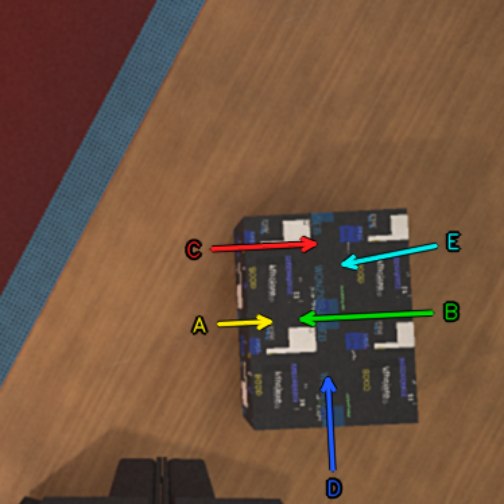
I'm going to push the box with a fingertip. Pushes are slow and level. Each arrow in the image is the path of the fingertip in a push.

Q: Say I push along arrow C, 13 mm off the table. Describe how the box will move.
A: It slides, and turns clockwise by about 35° (seen from above).
